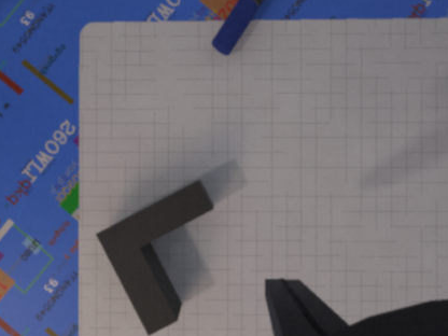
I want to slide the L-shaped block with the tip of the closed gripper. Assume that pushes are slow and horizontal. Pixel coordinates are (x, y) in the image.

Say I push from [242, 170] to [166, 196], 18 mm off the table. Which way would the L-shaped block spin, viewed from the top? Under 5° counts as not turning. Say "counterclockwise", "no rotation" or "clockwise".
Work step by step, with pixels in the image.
In the image, it goes mostly left.
The center of mass is at [154, 245].
The push's line passes above the center of mass.
Pushing left, above the center of mass, turns it counterclockwise.
Answer: counterclockwise
